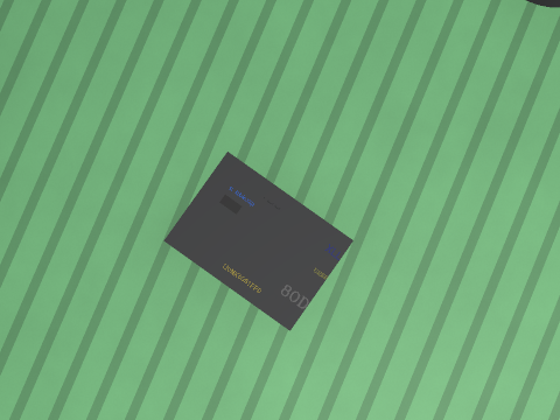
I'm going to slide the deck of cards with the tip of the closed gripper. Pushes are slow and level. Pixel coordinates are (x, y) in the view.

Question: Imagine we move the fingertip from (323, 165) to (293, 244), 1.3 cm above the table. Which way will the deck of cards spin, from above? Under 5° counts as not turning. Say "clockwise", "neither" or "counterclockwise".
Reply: clockwise
